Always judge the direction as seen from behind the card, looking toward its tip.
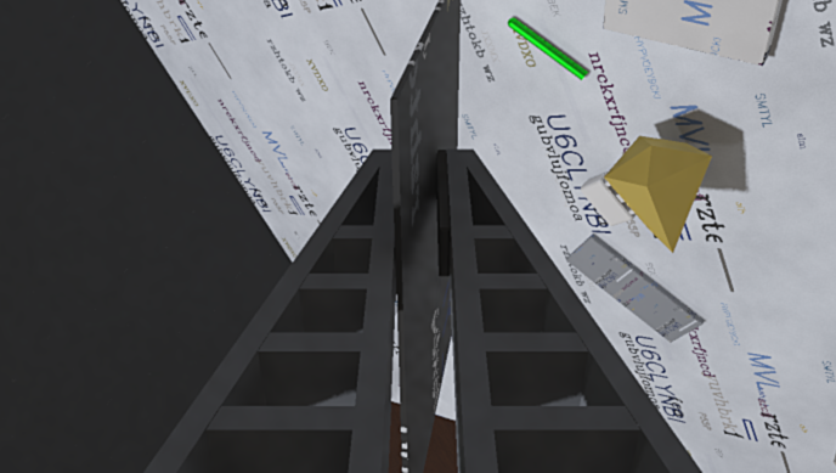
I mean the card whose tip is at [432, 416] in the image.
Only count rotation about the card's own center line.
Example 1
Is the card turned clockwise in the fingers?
Yes
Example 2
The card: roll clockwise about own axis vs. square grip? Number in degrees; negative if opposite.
10
